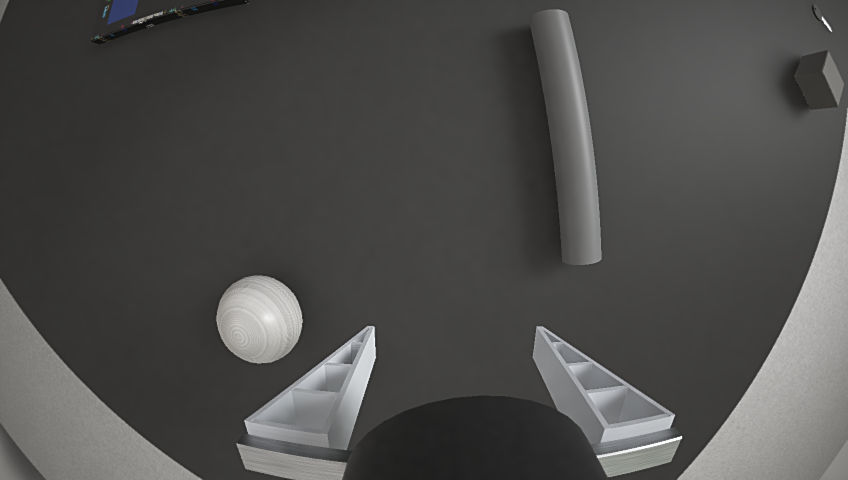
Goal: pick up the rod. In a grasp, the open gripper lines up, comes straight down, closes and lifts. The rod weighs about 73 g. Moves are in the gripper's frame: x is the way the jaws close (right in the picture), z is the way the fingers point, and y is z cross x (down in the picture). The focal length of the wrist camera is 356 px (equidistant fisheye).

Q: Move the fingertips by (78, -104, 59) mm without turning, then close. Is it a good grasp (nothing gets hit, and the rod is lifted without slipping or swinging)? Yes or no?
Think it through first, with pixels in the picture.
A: Open fingertips: (520, 132) and (630, 141)
Their height above the table: 11 mm
Way in: clear.
The fingers overlap it by 15 mm from their tips.
Width at the pads: 27 mm
Once gripped, the pads press on it about 5° from head-on.
Weight: about 73 g
Center of mass: (570, 134), 0 mm horizontally from the middle of where it's gripped
The pads can hold that.
Answer: Yes

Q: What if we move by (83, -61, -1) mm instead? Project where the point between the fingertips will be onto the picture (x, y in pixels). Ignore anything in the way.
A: (634, 218)

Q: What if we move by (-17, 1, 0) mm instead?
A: (419, 344)

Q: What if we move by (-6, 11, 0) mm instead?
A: (443, 364)

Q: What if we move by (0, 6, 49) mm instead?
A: (451, 316)

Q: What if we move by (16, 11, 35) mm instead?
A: (480, 333)

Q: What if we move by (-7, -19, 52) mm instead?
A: (441, 275)

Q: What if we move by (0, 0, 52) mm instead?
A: (451, 305)

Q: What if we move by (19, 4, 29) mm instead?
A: (488, 326)
